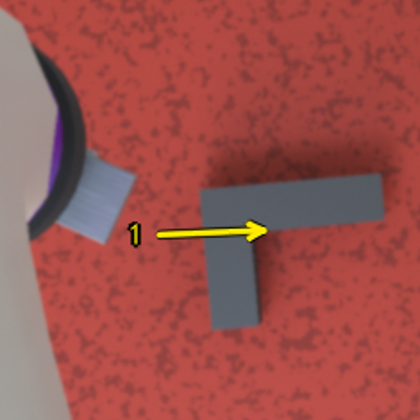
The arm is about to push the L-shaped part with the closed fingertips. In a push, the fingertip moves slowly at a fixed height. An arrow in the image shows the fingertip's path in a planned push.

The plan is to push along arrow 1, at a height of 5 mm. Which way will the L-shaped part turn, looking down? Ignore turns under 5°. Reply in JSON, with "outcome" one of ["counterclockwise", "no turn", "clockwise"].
{"outcome": "no turn"}
